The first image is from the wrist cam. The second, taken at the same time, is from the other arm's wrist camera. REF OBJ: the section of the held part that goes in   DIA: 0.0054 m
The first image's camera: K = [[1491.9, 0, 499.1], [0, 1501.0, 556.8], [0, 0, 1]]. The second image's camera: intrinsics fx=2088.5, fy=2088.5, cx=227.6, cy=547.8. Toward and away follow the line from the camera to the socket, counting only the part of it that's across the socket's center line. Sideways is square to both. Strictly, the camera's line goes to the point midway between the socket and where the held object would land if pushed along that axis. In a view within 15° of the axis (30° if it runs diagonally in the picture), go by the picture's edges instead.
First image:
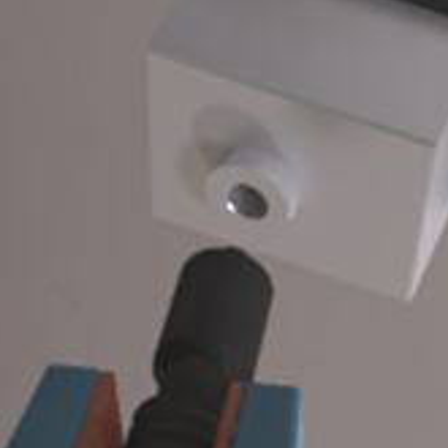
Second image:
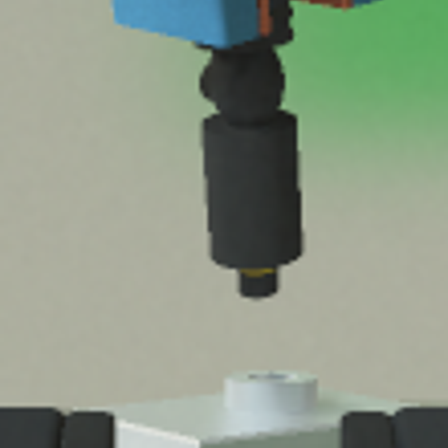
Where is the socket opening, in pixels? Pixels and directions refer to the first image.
(247,202)

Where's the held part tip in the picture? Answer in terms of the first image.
(233,262)

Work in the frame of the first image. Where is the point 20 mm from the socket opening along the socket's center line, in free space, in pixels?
(189,304)

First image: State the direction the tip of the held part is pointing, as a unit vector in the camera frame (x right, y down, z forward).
[0.04, -0.72, 0.69]

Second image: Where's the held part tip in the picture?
(259,291)

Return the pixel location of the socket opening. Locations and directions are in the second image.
(271,377)

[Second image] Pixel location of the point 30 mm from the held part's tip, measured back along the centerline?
(245,66)

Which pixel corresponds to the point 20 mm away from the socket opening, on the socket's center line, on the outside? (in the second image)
(271,226)

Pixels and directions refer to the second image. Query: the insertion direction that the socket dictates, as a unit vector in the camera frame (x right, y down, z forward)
[0.00, 0.97, 0.22]

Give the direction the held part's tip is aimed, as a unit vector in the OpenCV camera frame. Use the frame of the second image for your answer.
[0.06, 0.88, 0.48]

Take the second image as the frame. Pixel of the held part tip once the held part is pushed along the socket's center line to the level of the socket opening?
(259,379)

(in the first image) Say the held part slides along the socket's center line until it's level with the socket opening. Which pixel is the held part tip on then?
(265,204)

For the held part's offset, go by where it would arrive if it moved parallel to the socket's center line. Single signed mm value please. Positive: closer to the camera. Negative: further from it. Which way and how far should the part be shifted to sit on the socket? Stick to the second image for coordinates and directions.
-2.1

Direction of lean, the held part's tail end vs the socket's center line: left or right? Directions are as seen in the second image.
Left

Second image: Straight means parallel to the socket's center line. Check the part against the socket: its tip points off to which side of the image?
Right

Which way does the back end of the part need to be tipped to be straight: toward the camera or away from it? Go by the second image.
The back end needs to be tipped away from the camera.

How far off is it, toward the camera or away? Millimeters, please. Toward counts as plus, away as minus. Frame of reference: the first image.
+1.5 mm

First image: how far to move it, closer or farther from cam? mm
farther, 1.5 mm

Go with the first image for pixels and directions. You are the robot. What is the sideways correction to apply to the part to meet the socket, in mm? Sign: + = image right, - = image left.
-2.2 mm

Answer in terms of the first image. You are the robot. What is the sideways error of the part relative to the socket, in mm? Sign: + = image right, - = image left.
+2.2 mm
